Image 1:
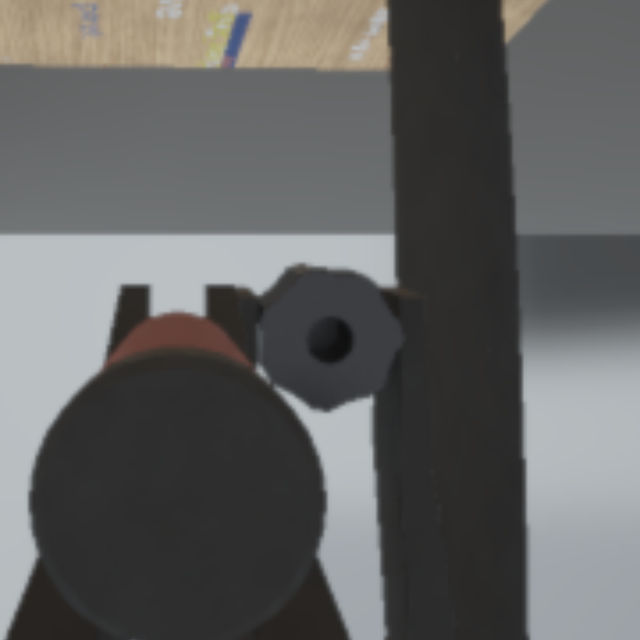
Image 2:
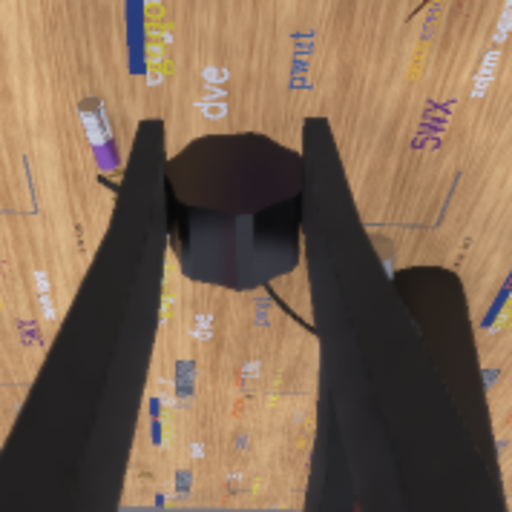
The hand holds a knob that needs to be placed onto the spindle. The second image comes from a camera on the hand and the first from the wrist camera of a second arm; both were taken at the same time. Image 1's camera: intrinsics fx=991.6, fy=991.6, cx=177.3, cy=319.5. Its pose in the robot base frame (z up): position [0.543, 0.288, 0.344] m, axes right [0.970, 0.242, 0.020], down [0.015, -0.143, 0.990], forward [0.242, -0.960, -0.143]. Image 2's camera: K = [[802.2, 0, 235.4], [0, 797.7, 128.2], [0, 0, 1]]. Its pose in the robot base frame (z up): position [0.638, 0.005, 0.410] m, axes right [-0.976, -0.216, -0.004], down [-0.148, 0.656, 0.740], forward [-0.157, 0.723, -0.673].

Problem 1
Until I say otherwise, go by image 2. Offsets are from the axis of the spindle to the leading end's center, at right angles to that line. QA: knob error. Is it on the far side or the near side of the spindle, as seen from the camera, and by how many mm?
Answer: Near side, 3.9 mm
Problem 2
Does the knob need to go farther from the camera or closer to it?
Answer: Farther from the camera, by 3.9 mm.
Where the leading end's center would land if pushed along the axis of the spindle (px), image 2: (236, 255)
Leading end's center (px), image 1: (330, 340)
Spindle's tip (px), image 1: (177, 334)
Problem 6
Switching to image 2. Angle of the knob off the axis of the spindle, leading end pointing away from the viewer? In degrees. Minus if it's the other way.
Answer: -4
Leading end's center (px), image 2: (236, 244)
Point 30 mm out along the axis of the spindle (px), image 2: (387, 122)
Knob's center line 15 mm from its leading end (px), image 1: (316, 329)
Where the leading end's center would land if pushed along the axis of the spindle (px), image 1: (332, 341)
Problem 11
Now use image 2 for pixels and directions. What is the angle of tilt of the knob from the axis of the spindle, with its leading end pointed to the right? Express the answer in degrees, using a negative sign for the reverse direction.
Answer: -1
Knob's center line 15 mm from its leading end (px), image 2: (235, 181)
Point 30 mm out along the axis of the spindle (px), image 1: (177, 325)
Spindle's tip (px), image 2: (374, 247)
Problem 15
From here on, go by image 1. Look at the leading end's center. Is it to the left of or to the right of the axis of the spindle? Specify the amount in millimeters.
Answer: Right, 26.5 mm
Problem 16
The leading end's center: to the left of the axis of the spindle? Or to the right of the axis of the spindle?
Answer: Right
